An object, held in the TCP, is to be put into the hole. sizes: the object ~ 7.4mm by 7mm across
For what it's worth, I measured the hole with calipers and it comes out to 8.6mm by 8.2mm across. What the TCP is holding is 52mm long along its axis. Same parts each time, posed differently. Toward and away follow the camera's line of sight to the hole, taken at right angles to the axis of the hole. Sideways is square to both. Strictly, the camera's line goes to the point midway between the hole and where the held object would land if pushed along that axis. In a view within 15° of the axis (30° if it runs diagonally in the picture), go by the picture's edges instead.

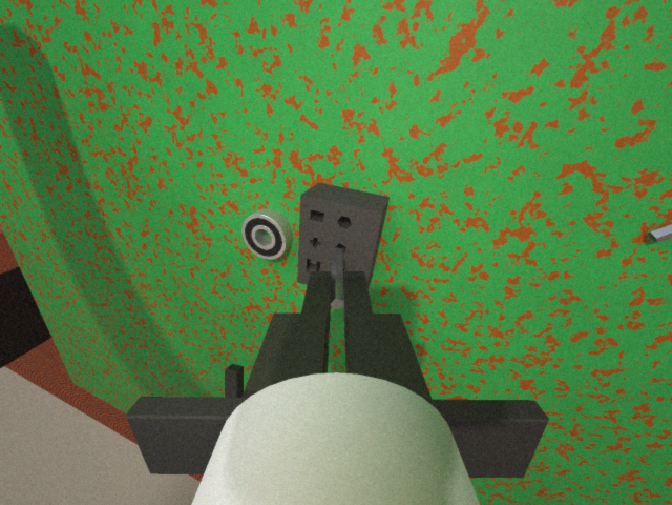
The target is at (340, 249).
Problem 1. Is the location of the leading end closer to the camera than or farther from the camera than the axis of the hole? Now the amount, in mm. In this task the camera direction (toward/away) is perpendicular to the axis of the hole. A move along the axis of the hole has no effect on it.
closer, 2.0 mm
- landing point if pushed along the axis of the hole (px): (341, 246)

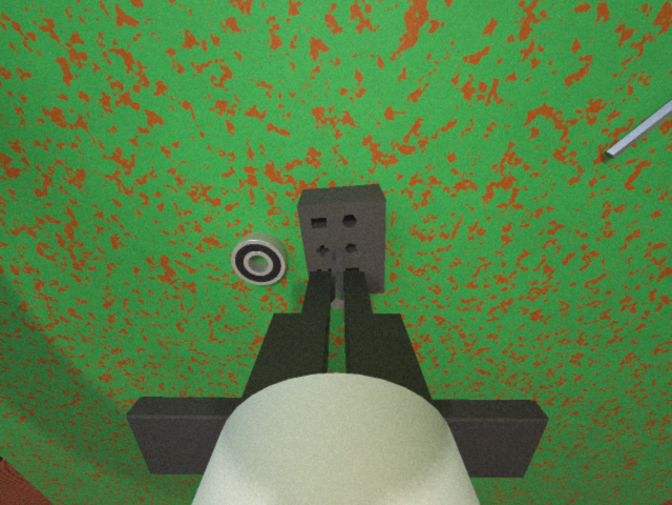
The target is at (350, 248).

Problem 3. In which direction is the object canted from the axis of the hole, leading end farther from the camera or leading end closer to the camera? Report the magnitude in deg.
0.0 degrees

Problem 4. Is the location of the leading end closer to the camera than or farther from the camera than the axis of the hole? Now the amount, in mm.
farther, 0.5 mm

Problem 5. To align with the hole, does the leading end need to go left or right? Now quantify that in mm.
right, 9.1 mm
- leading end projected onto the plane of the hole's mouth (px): (337, 250)

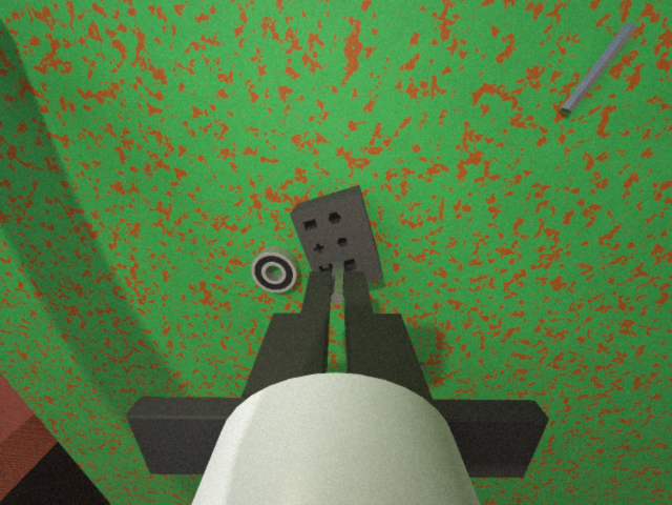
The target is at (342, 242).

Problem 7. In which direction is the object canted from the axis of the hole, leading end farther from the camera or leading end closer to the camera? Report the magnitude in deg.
farther, 1.2 degrees

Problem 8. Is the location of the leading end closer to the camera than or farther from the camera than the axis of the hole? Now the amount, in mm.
closer, 1.5 mm

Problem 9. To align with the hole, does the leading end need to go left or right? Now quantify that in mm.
right, 0.6 mm
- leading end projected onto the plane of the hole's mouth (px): (341, 240)

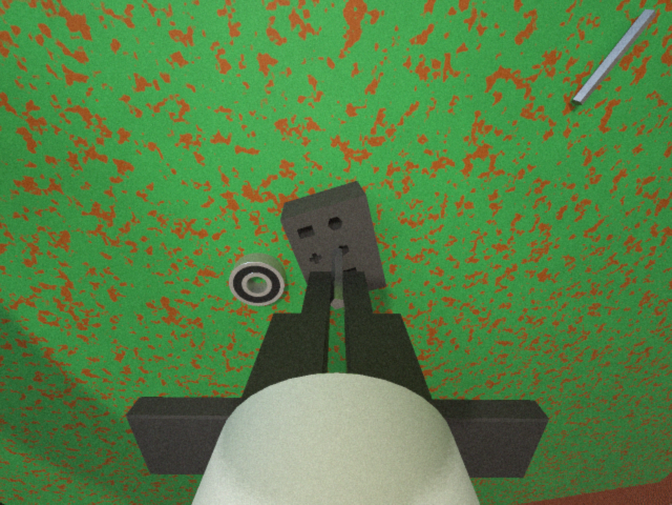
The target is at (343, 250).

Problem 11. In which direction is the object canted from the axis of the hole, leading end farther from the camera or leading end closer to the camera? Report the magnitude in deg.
closer, 0.1 degrees

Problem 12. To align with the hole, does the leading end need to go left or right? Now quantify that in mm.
right, 4.0 mm
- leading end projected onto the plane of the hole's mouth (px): (337, 251)

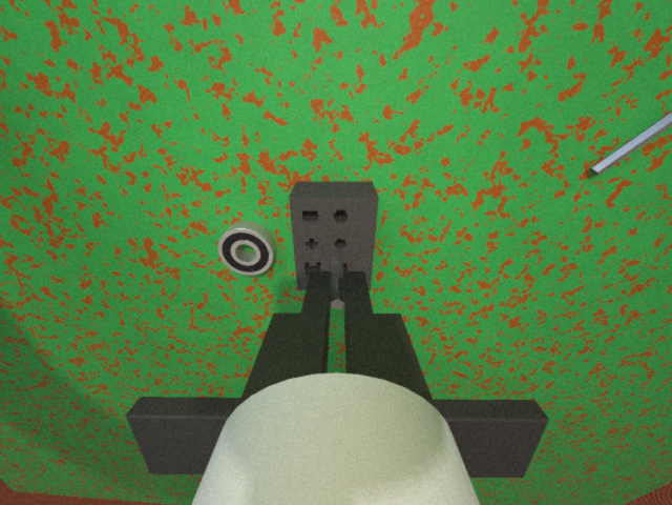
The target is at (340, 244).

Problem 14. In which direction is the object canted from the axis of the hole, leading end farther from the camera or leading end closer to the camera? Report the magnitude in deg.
closer, 0.3 degrees

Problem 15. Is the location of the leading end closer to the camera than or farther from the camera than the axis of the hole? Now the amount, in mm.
farther, 3.3 mm

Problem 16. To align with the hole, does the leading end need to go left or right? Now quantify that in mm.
right, 2.8 mm
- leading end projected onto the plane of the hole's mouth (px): (336, 248)
